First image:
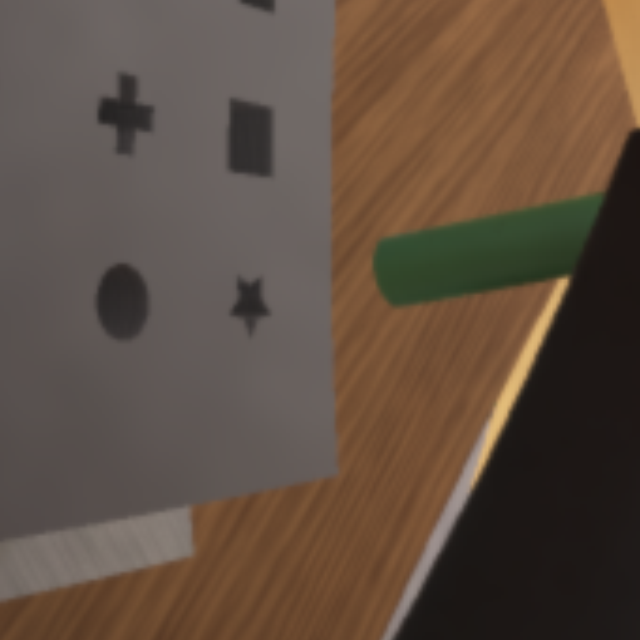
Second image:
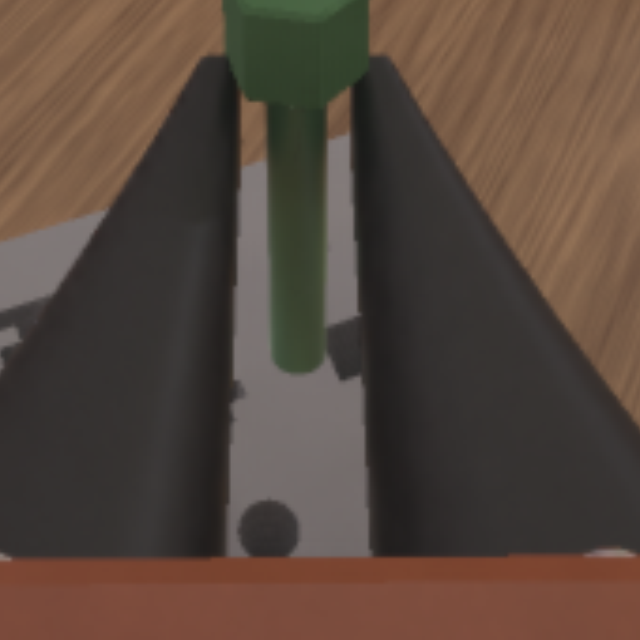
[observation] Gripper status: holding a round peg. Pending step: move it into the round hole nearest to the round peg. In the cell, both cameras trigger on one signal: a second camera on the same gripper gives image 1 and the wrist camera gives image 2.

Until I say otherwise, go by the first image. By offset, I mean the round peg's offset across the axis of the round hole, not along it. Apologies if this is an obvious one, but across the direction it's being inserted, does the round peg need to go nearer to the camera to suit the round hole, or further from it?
nearer
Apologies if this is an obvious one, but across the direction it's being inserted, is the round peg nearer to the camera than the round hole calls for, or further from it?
further
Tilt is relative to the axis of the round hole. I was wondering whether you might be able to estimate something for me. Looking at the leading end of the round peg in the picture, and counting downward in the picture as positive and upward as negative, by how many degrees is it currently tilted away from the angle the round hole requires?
+9°
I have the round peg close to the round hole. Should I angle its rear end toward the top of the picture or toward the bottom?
Bottom
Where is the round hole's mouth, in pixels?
[123, 302]
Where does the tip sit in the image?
[393, 272]
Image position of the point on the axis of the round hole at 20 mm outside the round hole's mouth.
[292, 307]
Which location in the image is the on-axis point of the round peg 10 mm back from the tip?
[500, 251]
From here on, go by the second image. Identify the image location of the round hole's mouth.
[268, 530]
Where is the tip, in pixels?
[298, 351]
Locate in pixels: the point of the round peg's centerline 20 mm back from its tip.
[296, 203]
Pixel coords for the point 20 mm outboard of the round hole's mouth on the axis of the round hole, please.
[276, 430]
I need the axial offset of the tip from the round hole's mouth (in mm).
28.0
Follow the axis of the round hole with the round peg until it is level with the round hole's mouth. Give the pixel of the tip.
[285, 496]
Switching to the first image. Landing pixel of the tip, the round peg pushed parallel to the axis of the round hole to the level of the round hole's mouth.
[146, 271]
